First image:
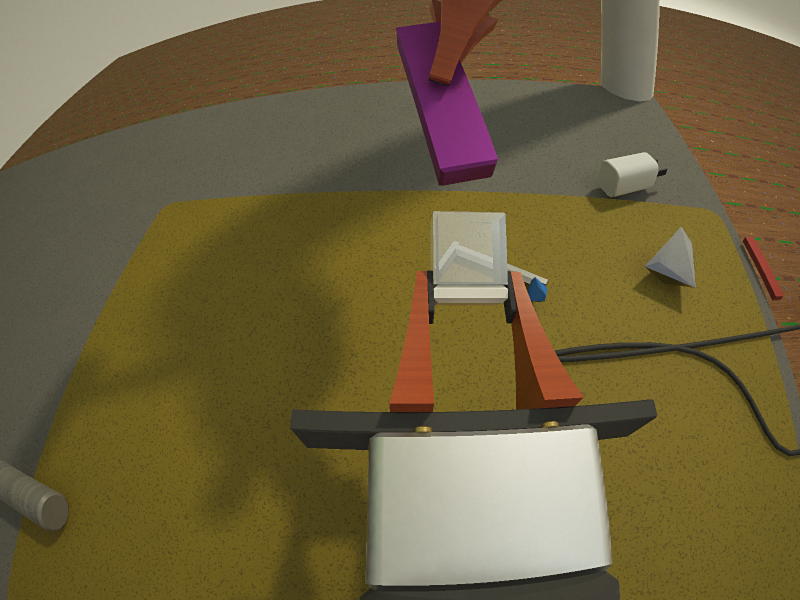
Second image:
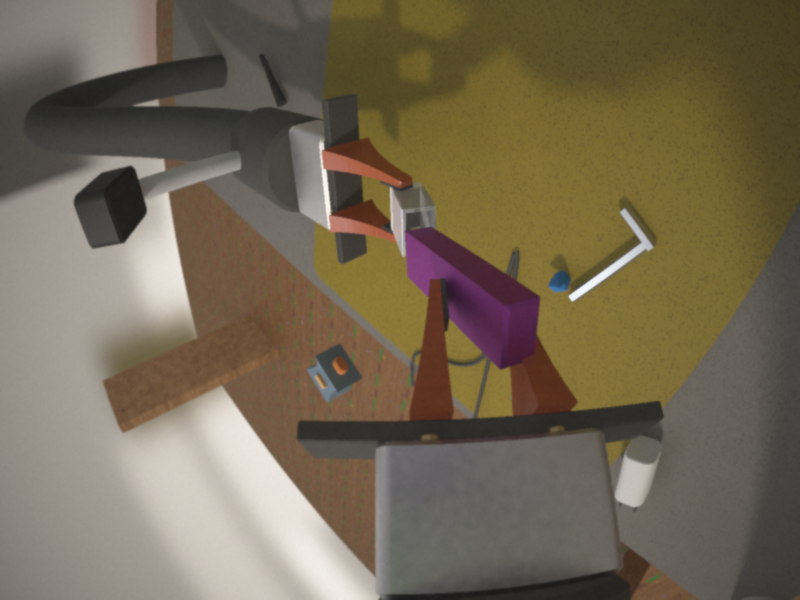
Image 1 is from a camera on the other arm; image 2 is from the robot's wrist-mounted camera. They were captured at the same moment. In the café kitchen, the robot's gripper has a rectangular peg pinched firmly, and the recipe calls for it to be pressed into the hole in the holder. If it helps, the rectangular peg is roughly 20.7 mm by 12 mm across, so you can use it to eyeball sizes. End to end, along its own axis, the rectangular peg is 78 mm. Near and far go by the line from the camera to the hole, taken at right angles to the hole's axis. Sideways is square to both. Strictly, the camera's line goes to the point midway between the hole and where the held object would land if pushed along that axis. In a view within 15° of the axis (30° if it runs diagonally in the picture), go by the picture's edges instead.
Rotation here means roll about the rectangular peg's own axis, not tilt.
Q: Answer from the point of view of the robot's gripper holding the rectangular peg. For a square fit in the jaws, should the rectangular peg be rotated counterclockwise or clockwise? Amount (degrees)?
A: 2° clockwise
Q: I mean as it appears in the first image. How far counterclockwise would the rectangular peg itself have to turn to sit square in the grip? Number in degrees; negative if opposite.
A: 2
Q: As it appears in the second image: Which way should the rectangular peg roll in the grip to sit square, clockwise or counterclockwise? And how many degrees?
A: 2° clockwise
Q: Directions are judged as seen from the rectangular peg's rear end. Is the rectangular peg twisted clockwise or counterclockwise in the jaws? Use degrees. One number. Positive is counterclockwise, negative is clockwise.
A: 2
